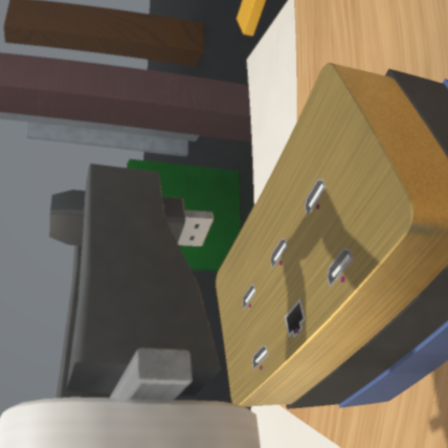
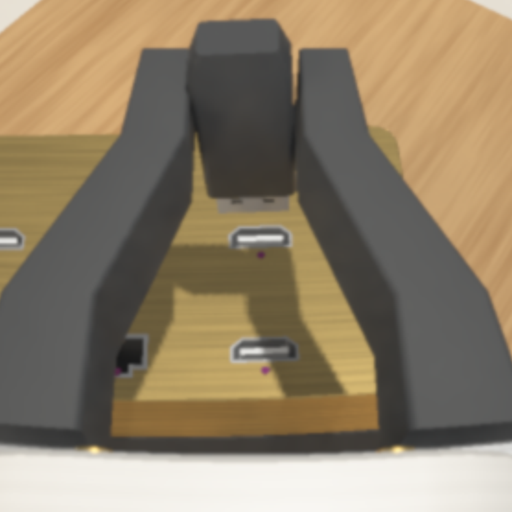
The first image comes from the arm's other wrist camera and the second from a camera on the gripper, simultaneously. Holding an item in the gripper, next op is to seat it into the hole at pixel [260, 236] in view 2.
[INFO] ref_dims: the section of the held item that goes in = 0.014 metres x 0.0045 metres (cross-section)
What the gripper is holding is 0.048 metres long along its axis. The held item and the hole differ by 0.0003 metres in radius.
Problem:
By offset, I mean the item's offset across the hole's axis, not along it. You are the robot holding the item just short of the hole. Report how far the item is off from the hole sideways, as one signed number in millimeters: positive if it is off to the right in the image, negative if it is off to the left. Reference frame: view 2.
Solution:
-1.2 mm
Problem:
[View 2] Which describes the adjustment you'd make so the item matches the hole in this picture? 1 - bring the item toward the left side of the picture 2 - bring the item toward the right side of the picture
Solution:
2
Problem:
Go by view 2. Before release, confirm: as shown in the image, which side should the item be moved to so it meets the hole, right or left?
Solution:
Right
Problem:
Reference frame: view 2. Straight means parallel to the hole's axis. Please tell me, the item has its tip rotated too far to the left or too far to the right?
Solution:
Too far to the right.
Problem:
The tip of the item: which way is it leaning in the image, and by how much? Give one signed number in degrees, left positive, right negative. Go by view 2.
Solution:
-2°
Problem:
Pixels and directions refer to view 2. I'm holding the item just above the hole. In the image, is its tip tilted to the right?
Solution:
Yes
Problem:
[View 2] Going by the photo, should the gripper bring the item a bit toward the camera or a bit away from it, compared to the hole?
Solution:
A bit away from the camera, 17.6 mm.
